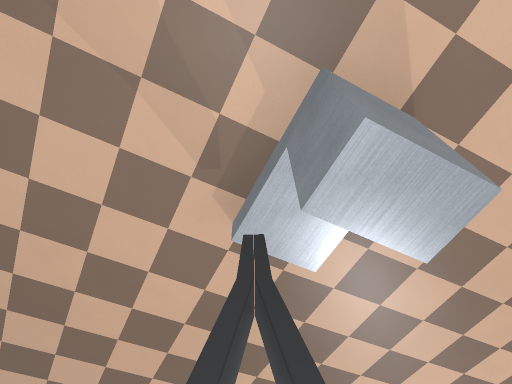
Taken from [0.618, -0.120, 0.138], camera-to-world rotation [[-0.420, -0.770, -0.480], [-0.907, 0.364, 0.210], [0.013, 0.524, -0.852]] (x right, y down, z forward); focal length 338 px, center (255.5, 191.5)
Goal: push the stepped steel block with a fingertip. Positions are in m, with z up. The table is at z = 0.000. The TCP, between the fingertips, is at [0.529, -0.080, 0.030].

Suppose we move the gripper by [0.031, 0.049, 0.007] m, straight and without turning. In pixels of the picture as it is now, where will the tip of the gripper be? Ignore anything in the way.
[107, 252]

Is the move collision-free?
Yes.
